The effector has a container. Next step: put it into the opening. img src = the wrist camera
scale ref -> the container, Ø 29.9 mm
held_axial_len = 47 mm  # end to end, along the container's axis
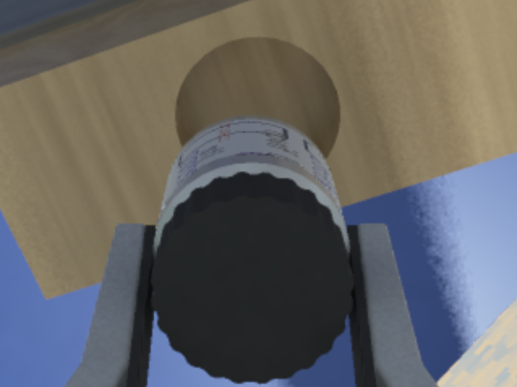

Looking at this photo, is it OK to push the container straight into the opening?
Not yet. Tilt the container's rear end 7° further from the camera, pivoting on its leading end. Shift the container 2 mm to the right and 4 mm nearer to the camera. Then guide it straight in.

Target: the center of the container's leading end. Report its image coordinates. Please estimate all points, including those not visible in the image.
(250, 194)

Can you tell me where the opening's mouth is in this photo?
(257, 117)

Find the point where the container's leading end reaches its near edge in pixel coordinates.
(249, 123)

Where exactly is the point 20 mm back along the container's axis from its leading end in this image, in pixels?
(250, 230)

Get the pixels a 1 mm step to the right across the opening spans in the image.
5.0

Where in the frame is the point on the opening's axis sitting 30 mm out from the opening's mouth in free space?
(258, 178)

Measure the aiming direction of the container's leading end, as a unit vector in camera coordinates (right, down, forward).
[-0.01, -0.34, 0.94]

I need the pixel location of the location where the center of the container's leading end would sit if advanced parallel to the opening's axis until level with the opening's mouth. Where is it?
(250, 138)

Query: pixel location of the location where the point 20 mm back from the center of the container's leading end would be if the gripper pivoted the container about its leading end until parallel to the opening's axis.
(250, 244)
